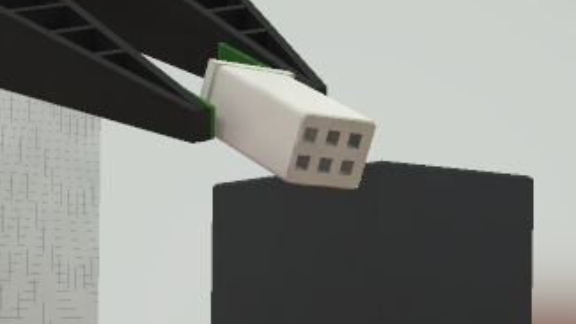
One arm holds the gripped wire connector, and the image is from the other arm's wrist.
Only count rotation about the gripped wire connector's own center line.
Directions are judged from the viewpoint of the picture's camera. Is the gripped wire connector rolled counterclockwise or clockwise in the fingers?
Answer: Clockwise
